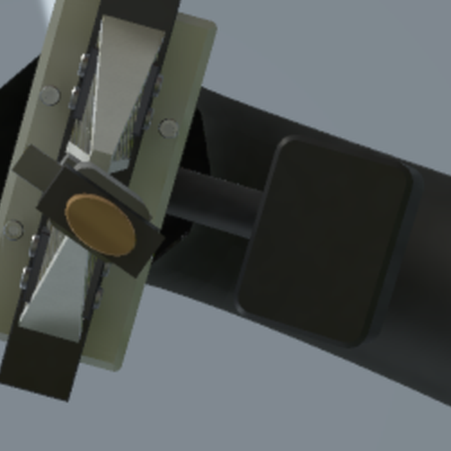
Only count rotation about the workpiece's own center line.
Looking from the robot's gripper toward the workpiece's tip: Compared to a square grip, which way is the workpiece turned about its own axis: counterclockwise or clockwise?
counterclockwise

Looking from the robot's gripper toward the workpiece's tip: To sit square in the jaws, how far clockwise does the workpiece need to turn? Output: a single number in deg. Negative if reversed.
20

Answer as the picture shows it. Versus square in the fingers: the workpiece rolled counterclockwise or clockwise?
clockwise
